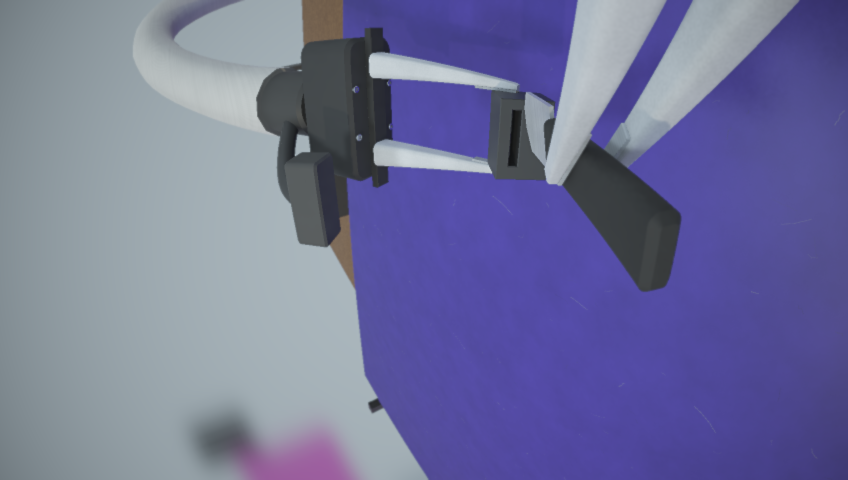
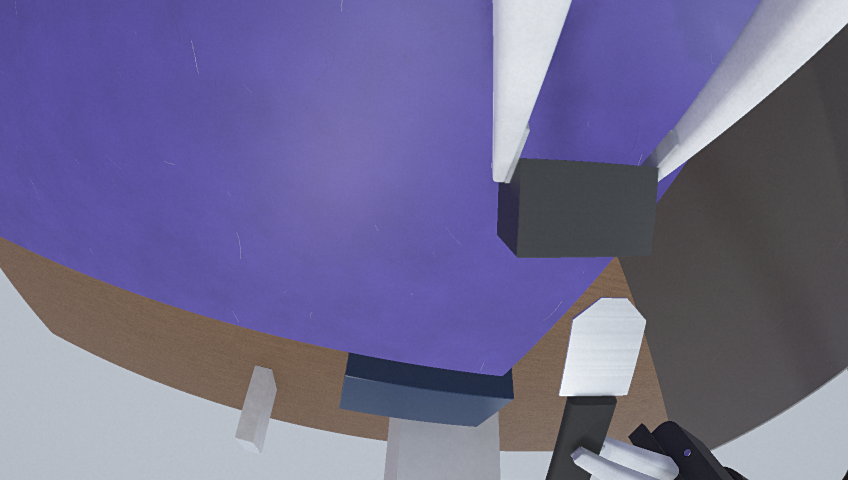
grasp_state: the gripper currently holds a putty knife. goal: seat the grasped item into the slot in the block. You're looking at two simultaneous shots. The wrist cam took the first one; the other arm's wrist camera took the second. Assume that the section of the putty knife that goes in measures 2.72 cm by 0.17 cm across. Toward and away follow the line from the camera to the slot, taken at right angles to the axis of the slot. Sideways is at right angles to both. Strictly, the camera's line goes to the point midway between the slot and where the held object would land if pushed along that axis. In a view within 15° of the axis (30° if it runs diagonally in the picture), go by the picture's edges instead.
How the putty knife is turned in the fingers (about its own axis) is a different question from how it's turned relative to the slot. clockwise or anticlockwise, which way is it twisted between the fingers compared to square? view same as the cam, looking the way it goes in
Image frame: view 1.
anticlockwise
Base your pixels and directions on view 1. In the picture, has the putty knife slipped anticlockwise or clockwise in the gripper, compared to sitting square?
anticlockwise
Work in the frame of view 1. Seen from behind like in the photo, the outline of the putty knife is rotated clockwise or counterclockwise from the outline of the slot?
counterclockwise
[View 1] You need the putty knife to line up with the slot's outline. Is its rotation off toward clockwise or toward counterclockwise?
It's off toward counterclockwise.
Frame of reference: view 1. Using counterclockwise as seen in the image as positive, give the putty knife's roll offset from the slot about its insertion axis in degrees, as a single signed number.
11
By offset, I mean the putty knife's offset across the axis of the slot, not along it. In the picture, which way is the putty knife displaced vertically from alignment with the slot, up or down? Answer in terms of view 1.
Up
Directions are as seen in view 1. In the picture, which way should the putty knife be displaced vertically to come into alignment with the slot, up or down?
Down
